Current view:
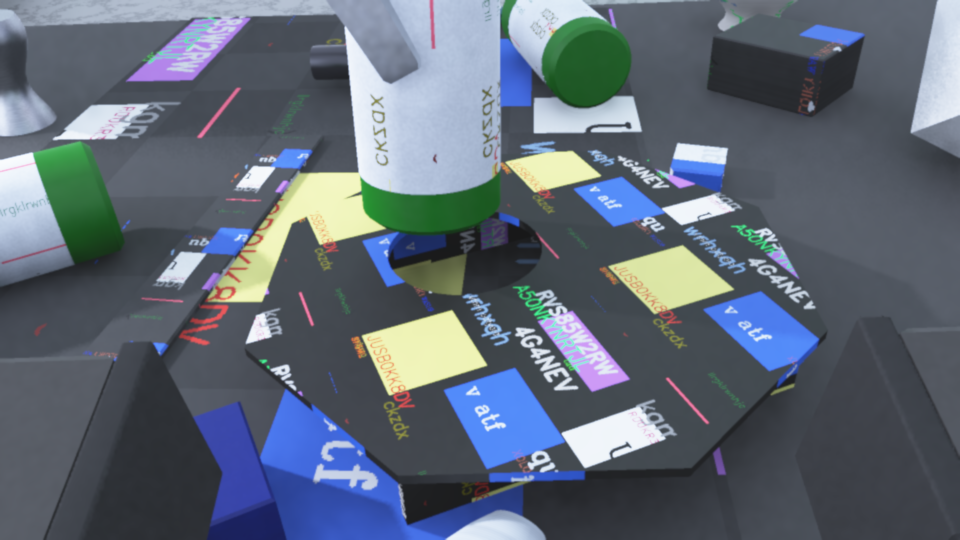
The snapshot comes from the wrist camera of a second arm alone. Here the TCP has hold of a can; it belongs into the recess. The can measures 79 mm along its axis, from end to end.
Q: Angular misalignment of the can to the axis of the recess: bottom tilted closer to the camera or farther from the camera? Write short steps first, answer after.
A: If it were straight, the can would be seen about 60° from end-on
It's seen about 65° from end-on
Its top leans 65 - 60 = 5° farther from the camera, so its bottom points closer to the camera
Final answer: closer

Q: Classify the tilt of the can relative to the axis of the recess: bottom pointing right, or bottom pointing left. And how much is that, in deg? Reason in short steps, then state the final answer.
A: Bottom at [432, 208]
30 mm back along its center line: [426, 95]
If it were straight, that would be at [422, 99]
The difference has a component of 4.1 px right
At about 4.15 px/mm, that's 4.1 / 4.15 = 1.0 mm
Its top leans asin(1.0 / 30) = 2° that way, so its bottom points left
Final answer: left, 2 degrees

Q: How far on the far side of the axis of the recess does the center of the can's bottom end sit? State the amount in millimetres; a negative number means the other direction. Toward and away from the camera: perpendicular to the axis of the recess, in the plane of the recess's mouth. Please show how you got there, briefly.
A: Bottom at [432, 208], recess at [464, 248]
Gap along the axis ≈ 11.9 mm
Pushed straight in, it lands at [435, 246]
Its miss has a component of 4.6 px farther from the camera
Scale that way ≈ 2.03 px/mm
Offset = 4.6 / 2.03 = 2.3 mm
Final answer: 2.3

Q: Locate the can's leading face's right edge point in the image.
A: [492, 205]

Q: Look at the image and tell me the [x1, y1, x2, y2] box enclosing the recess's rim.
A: [387, 209, 541, 294]

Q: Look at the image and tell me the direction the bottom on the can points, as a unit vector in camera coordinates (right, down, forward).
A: [0.02, 0.87, 0.49]

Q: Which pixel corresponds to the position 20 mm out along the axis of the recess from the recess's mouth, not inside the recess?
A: [460, 182]
